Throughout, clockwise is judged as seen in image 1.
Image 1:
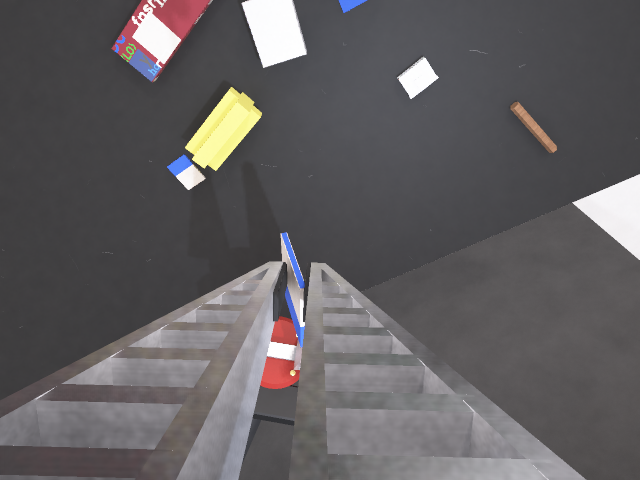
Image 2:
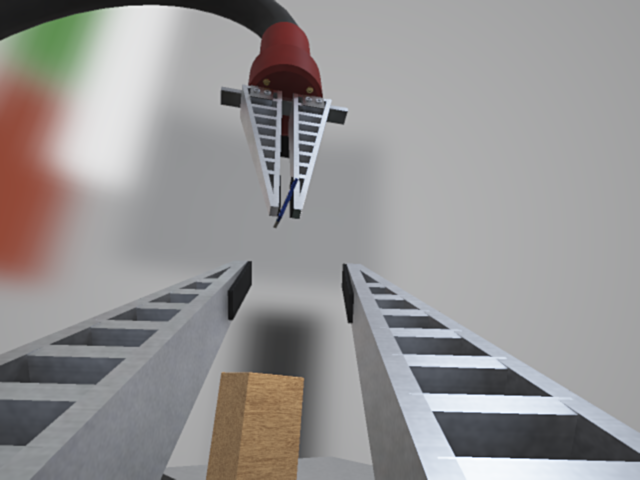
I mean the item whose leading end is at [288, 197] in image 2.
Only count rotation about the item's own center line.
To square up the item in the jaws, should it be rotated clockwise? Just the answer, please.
yes

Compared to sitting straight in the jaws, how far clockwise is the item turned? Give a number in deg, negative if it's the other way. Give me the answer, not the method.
-18

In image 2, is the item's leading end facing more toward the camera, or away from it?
toward
